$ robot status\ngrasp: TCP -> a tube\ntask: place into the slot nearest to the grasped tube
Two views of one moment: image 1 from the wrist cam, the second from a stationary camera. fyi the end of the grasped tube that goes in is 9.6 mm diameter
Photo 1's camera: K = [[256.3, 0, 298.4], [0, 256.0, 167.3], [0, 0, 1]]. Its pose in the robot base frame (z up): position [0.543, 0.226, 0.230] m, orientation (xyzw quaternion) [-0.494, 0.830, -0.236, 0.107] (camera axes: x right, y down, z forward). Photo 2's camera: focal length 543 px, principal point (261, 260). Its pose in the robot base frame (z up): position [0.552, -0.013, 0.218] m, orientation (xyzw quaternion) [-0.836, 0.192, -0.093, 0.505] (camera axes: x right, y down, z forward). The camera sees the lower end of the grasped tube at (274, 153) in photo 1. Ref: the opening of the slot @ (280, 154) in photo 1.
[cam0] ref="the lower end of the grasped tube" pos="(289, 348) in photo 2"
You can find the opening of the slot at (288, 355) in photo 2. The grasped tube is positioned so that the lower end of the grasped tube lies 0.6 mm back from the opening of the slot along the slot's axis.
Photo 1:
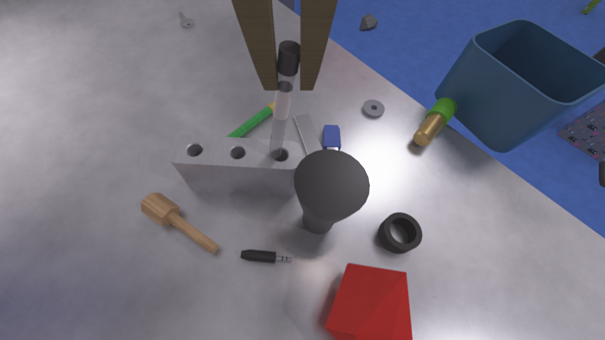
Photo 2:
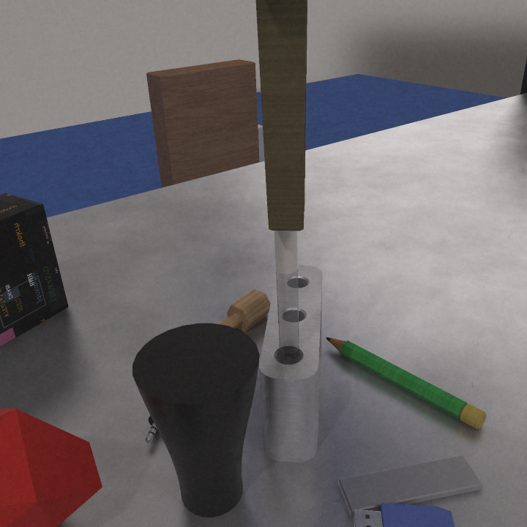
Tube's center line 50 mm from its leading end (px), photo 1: (280, 112)
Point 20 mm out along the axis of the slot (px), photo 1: (280, 140)
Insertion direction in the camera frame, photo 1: [-0.06, 0.50, 0.87]
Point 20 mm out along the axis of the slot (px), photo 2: (288, 320)
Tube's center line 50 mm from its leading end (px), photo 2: (286, 264)
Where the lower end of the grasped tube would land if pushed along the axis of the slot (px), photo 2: (289, 349)
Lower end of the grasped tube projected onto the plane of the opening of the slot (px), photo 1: (274, 154)

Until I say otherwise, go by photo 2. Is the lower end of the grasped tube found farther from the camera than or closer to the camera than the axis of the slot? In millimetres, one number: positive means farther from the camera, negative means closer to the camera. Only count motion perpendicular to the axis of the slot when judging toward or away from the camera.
4.7

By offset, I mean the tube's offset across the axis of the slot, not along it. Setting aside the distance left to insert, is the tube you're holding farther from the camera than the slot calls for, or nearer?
Farther

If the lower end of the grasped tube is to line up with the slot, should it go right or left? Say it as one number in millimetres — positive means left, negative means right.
0.4

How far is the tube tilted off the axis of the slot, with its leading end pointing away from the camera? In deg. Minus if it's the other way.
6.0

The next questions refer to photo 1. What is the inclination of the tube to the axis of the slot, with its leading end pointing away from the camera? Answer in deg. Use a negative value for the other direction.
0.6

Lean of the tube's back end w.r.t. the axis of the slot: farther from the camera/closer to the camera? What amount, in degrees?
Closer, 0.6 degrees
